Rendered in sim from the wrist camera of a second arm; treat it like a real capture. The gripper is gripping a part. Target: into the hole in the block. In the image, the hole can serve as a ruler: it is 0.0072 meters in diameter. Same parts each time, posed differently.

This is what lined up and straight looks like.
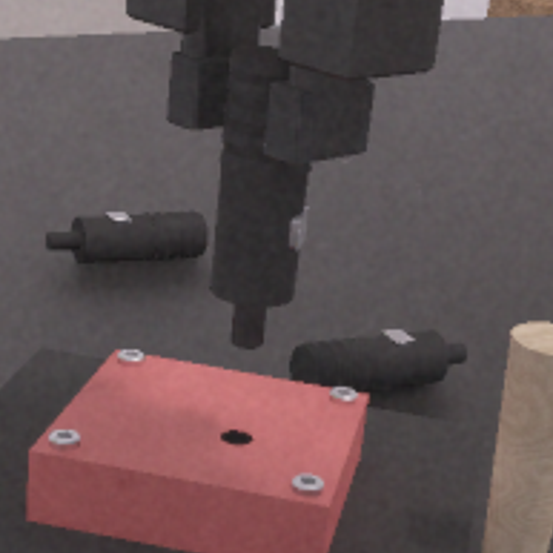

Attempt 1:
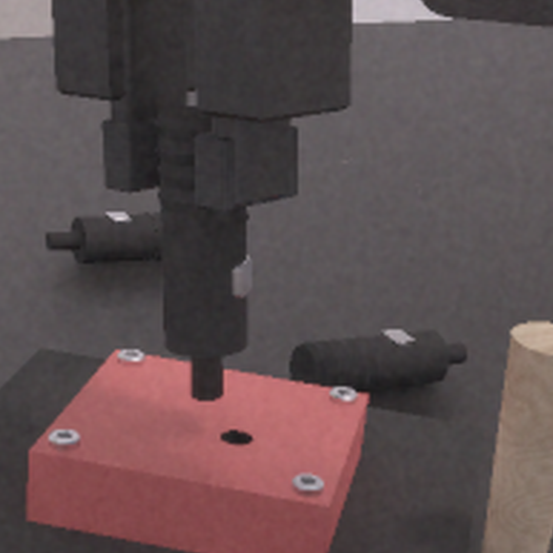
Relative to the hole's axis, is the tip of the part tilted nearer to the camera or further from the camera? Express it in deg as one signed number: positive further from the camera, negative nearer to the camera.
-4.8
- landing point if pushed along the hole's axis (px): (203, 432)
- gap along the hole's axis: 8.8 mm

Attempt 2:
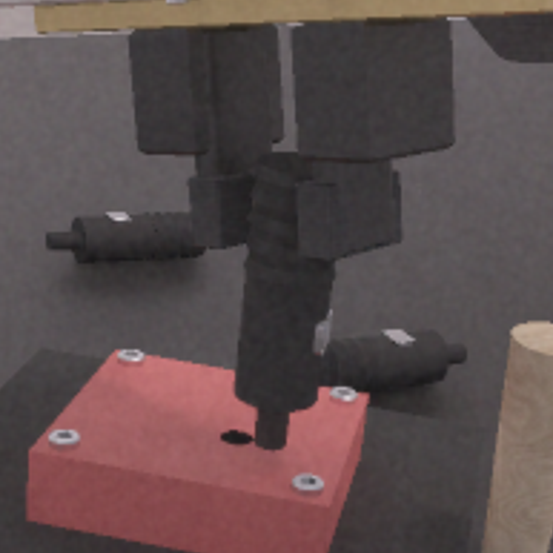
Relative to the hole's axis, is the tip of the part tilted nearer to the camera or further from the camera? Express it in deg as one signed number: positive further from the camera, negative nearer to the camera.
0.2
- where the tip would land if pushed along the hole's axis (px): (268, 459)
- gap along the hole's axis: 3.7 mm

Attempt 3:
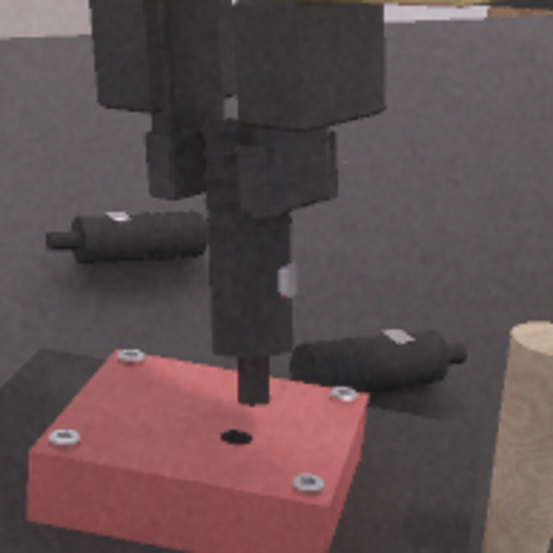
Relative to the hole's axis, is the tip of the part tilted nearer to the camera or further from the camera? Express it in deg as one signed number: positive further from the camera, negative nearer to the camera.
-14.1
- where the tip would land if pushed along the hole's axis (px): (251, 432)
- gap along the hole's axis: 7.1 mm

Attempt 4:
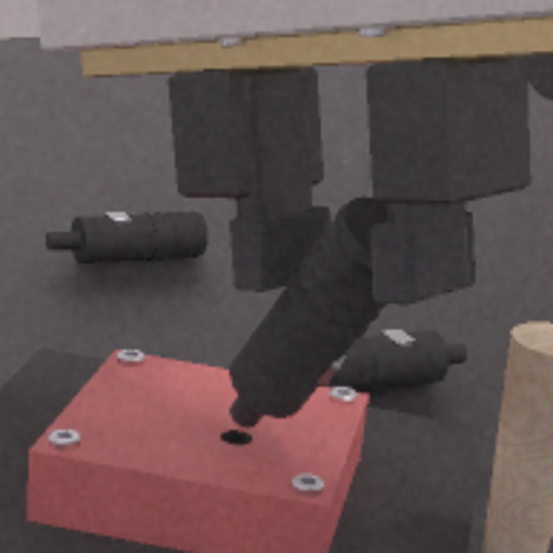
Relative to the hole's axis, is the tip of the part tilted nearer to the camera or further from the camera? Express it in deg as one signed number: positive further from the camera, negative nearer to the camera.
23.2
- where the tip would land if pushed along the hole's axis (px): (241, 435)
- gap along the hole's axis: 4.9 mm

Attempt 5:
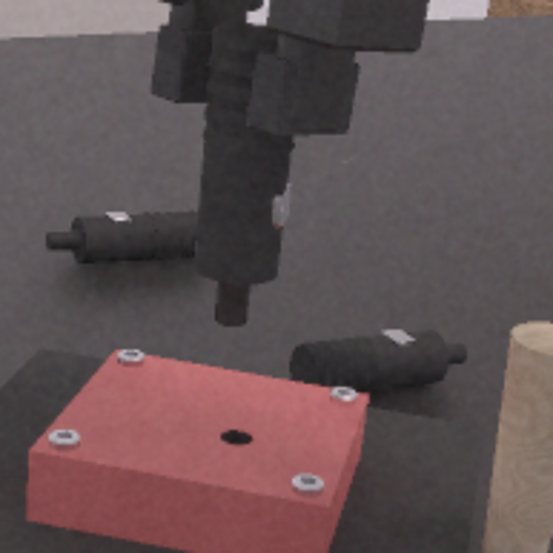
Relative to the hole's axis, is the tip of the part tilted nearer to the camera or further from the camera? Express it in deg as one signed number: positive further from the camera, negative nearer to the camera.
0.0
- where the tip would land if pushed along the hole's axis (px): (219, 431)
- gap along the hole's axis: 26.2 mm

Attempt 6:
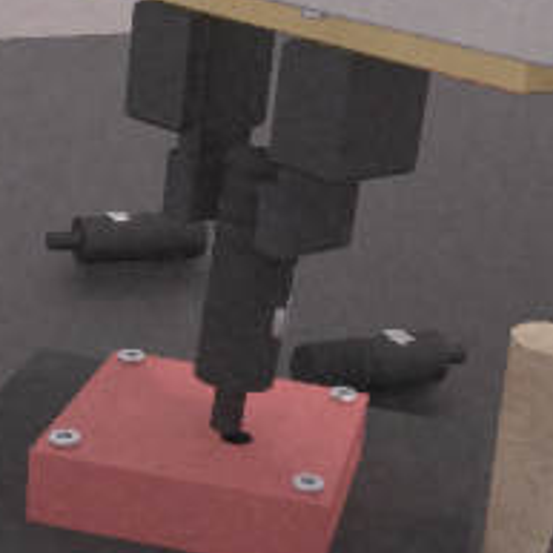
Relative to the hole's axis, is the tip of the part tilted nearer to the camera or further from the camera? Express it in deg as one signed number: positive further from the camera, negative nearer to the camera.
-5.8
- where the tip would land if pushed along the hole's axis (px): (224, 431)
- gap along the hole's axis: 0.9 mm

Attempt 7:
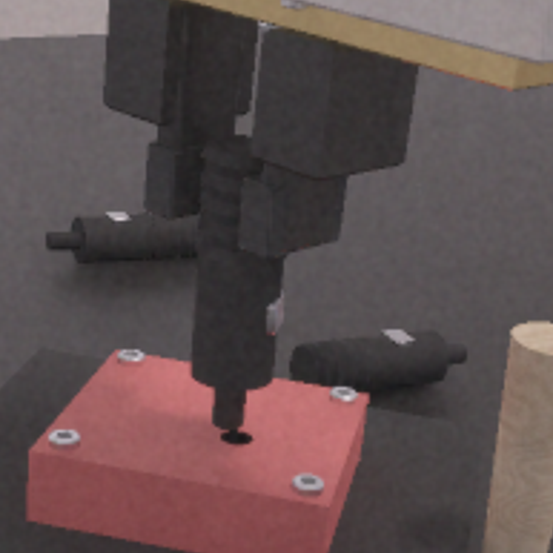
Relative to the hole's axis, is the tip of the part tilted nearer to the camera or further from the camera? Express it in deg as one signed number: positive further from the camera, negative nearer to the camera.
-0.2
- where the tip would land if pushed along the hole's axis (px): (225, 441)
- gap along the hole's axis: 4.4 mm
